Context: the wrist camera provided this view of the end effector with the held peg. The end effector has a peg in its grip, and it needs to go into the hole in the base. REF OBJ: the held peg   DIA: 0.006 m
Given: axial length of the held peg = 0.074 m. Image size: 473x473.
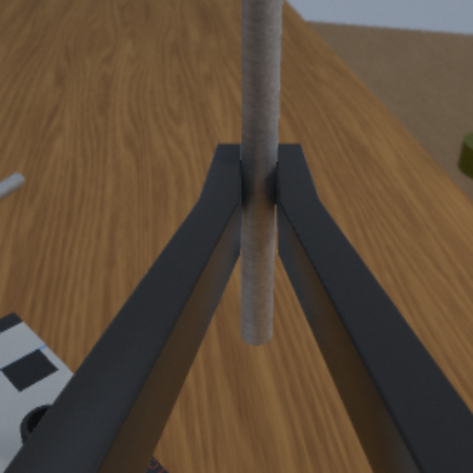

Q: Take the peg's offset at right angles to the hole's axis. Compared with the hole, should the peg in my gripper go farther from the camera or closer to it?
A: It should go closer to the camera.
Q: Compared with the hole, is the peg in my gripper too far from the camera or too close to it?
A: It's too far from the camera.
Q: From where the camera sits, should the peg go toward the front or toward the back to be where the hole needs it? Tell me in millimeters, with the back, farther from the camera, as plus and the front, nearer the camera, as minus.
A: -7 mm
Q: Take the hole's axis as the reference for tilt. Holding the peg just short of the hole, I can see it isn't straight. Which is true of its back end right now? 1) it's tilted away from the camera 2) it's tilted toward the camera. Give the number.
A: 2
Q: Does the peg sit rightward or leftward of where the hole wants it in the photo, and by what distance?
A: Rightward, 40 mm
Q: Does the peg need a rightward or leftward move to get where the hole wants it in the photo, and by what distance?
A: Leftward, 40 mm
